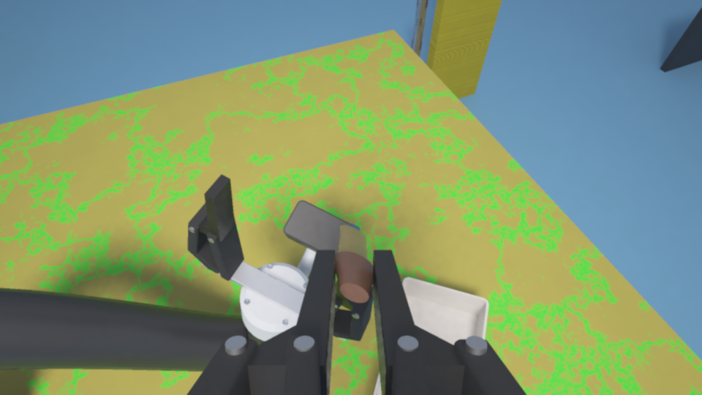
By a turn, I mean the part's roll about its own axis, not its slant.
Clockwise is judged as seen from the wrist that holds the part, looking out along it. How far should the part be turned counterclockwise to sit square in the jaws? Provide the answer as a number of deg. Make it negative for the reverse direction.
31
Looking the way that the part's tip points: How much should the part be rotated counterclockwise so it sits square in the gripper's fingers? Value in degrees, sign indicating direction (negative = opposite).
31
